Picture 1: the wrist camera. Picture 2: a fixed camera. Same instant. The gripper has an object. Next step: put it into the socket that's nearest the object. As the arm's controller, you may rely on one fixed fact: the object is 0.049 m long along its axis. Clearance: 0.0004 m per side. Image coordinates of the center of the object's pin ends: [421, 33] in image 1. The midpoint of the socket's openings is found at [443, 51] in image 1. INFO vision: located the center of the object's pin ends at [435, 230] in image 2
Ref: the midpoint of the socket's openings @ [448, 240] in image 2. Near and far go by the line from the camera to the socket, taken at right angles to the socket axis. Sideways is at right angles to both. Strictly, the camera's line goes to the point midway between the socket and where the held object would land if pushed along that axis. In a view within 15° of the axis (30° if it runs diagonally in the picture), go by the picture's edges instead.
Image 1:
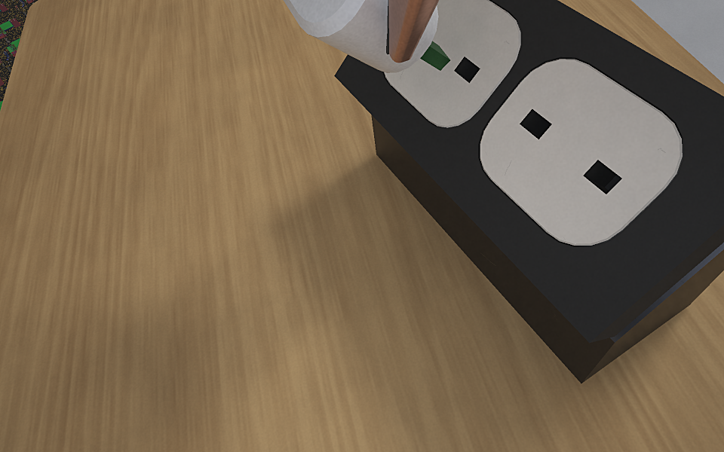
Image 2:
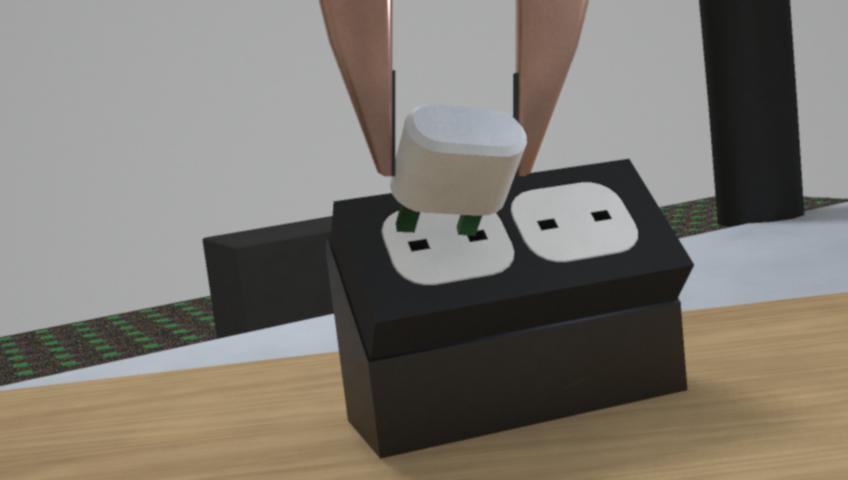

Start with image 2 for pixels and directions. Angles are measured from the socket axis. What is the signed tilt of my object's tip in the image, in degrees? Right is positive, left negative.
-4°
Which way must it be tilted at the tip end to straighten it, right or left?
right
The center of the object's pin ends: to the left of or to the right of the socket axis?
left
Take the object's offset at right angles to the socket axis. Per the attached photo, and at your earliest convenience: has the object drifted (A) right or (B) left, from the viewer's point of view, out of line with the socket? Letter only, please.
B
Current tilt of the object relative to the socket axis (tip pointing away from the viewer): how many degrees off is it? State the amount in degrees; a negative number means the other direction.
-3
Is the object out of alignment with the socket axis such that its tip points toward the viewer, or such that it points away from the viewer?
toward
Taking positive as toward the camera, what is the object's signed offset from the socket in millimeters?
+2.4 mm
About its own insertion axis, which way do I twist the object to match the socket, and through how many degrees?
Counterclockwise, through 11 degrees.
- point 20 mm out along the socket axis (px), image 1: [404, 24]
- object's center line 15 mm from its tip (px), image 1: [393, 14]
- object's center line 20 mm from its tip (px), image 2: [447, 190]
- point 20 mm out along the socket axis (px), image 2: [456, 202]
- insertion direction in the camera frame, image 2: [-0.12, 0.66, 0.74]
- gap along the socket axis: 0.0063 m
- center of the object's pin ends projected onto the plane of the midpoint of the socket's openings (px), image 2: [433, 242]
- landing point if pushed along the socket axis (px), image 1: [432, 42]
